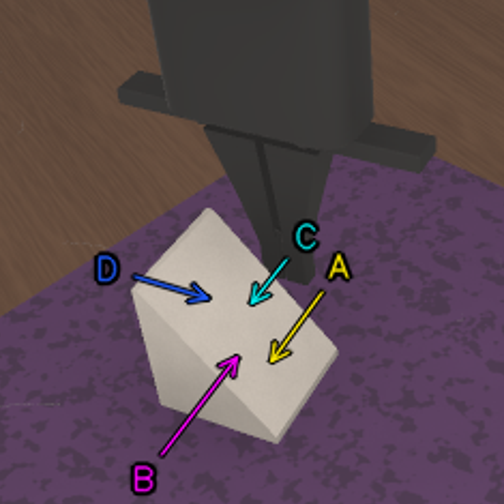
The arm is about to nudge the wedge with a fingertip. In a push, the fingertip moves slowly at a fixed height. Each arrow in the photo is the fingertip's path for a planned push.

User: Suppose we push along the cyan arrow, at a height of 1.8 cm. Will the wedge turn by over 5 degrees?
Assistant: No
